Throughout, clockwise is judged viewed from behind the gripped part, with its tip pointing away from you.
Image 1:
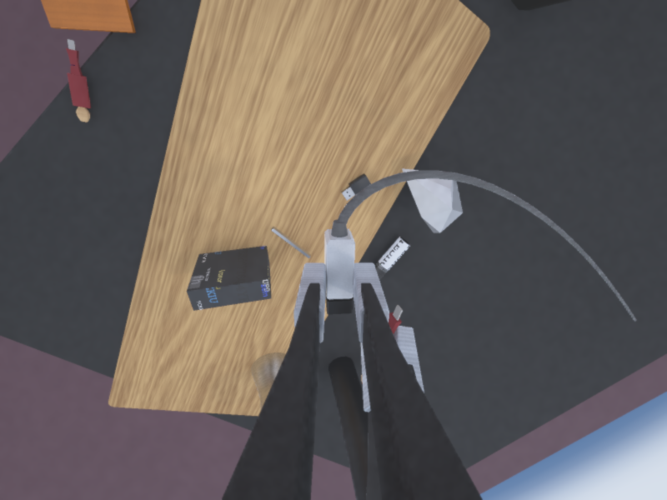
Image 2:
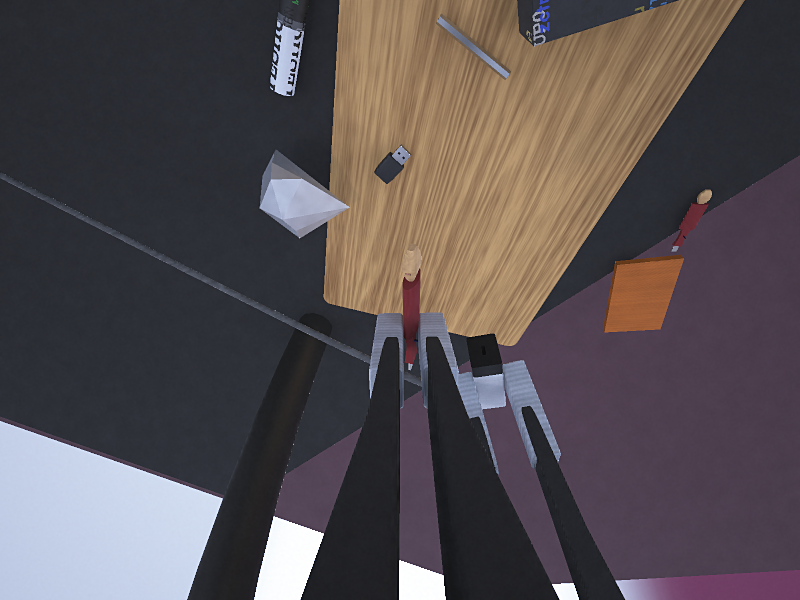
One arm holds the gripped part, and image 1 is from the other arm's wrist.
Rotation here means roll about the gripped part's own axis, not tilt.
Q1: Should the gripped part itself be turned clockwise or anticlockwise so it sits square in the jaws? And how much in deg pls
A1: anticlockwise, 17 degrees

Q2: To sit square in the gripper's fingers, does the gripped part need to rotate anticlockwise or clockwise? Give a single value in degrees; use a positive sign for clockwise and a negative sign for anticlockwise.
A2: -17
